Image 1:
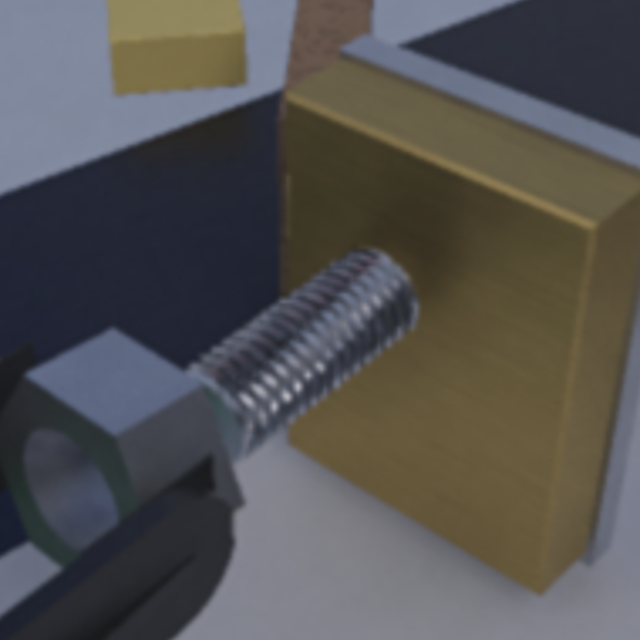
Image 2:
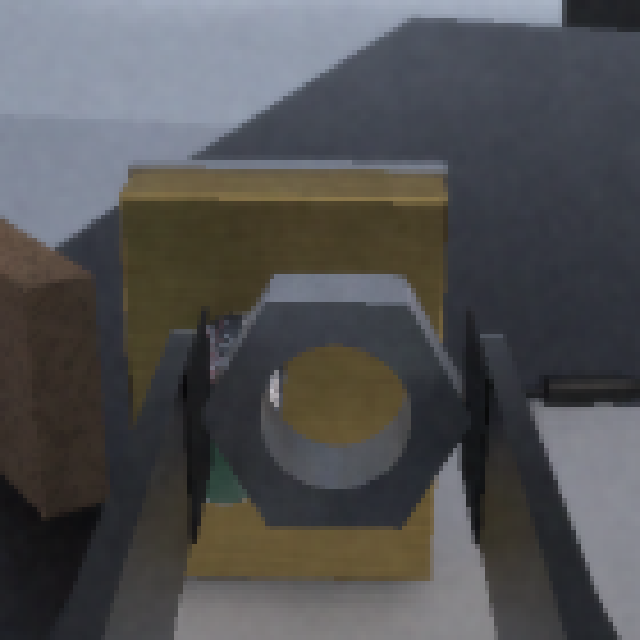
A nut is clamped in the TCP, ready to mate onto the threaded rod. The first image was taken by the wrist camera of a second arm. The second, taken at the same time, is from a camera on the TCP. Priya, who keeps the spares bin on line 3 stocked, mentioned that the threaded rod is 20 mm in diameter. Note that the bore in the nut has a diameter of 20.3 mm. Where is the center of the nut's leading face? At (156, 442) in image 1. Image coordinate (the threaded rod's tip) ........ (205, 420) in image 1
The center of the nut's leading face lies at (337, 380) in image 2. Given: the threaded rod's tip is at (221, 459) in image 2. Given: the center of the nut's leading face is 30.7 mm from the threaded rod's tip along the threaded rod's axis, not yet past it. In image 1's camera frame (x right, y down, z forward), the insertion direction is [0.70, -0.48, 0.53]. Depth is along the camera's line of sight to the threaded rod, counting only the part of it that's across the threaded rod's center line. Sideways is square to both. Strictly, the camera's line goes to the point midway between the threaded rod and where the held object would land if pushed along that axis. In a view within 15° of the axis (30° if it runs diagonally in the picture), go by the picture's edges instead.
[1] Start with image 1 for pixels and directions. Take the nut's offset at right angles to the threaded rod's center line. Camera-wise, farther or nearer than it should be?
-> Nearer
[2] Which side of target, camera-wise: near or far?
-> Near.
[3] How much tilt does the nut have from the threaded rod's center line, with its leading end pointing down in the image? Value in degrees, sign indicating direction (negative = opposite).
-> 5
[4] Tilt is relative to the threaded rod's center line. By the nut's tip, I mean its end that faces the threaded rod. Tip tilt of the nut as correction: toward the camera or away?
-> As correction, the tip should be tilted 4° toward the camera.
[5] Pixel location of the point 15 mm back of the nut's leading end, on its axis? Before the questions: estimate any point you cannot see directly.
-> (80, 487)
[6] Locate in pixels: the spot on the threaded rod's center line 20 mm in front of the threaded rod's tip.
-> (125, 479)
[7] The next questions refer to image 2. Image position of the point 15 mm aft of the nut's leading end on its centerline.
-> (335, 413)
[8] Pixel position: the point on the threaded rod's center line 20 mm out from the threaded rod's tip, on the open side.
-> (210, 515)
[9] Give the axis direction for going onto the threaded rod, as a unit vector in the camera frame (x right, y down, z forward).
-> [-0.05, -0.36, 0.93]
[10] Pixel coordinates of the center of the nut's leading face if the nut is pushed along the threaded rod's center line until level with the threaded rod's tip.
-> (338, 307)
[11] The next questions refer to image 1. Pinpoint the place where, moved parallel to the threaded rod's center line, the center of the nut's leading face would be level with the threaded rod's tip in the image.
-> (292, 343)
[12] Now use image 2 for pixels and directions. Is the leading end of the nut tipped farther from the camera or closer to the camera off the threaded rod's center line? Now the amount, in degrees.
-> Farther, 6°
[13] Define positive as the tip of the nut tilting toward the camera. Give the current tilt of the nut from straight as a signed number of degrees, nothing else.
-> -6
